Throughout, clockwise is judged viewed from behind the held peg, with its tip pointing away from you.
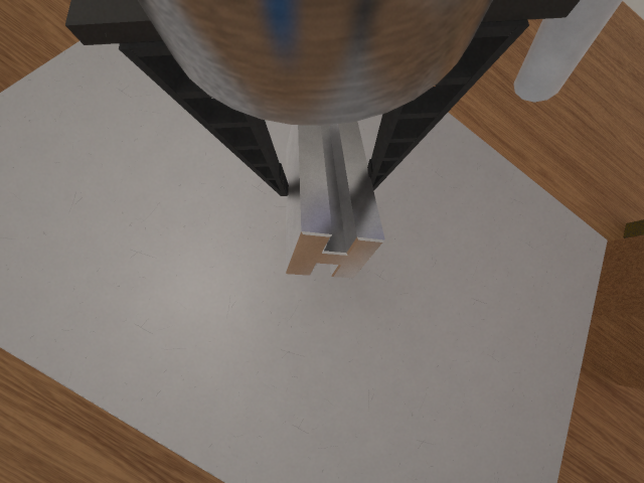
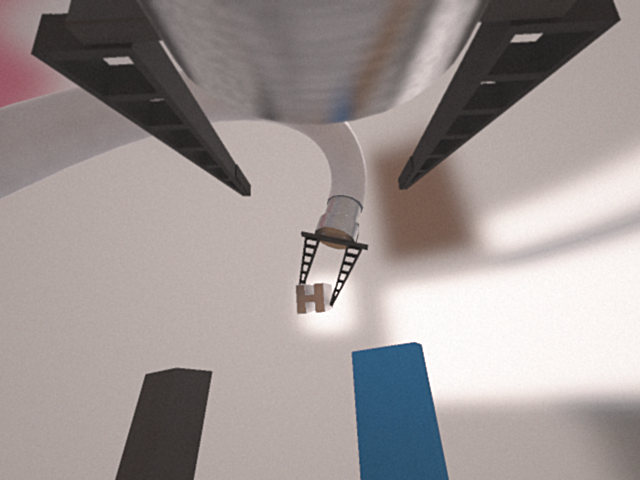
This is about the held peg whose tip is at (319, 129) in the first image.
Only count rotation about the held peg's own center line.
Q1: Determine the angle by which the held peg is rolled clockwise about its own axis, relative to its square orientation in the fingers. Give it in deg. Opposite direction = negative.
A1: 18
